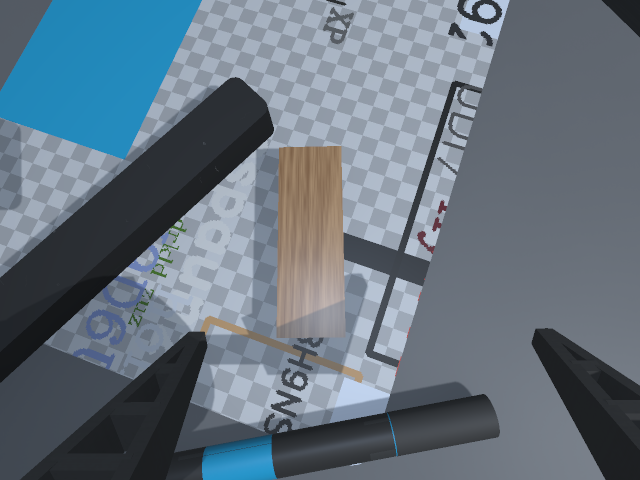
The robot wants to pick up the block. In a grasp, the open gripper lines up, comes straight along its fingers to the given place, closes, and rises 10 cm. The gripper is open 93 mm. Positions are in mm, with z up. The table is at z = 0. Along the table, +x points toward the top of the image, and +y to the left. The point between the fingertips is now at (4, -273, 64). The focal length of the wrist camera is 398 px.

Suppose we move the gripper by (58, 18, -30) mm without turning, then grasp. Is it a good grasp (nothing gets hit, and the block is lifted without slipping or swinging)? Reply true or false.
false

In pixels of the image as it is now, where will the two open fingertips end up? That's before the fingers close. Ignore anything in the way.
(192, 186) and (429, 181)

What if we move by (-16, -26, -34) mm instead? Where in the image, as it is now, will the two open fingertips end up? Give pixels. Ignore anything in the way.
(303, 382) and (566, 380)

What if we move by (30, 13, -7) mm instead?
(179, 243) and (471, 238)
